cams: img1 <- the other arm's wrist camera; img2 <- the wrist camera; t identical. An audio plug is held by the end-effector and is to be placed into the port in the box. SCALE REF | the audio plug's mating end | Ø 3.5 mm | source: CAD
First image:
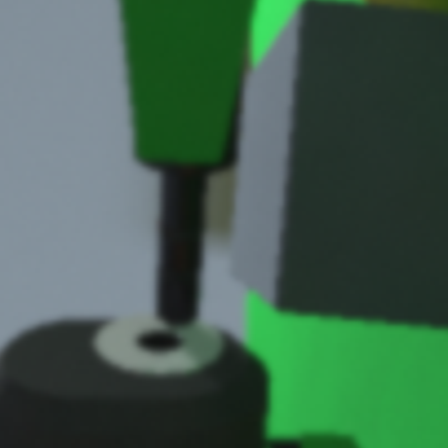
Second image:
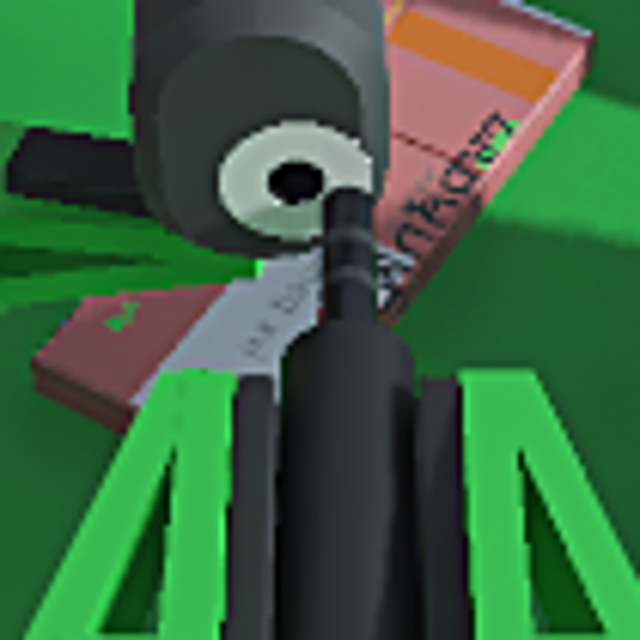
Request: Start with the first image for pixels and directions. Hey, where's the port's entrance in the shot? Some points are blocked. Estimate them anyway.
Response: x=159, y=342

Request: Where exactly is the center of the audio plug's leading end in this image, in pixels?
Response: x=176, y=320

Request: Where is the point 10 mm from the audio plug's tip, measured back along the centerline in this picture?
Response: x=183, y=204

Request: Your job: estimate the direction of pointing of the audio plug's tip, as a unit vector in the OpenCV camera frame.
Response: [-0.03, 0.80, 0.60]

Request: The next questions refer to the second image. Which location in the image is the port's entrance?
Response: x=296, y=182

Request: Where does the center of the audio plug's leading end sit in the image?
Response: x=348, y=199

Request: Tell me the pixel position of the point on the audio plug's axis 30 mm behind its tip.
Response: x=346, y=588

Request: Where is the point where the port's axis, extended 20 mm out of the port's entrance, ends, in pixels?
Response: x=304, y=419

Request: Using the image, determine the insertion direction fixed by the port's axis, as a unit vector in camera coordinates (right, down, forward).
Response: [-0.03, -0.76, 0.64]

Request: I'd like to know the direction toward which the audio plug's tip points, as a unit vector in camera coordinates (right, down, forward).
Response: [0.01, -0.78, 0.62]

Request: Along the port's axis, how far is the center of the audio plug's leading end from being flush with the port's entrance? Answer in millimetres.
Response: 0.2 mm

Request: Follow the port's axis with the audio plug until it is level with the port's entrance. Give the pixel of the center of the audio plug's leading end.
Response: x=348, y=197

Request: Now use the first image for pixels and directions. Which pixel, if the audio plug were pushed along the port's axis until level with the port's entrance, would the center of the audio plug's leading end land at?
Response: x=176, y=322

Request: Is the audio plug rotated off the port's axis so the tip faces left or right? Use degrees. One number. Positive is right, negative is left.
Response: -2

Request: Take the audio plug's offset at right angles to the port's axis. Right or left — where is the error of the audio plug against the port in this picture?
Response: Right

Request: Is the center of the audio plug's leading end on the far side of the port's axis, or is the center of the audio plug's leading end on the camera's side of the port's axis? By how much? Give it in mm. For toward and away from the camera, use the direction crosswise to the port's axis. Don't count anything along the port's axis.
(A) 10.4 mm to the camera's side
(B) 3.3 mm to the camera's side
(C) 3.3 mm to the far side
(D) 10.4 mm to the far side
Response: C

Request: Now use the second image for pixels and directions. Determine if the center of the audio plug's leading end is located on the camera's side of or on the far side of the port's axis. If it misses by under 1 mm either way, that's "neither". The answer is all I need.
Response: far side

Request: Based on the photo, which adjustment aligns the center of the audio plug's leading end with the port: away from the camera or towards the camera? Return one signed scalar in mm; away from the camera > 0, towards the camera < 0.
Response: -1.5
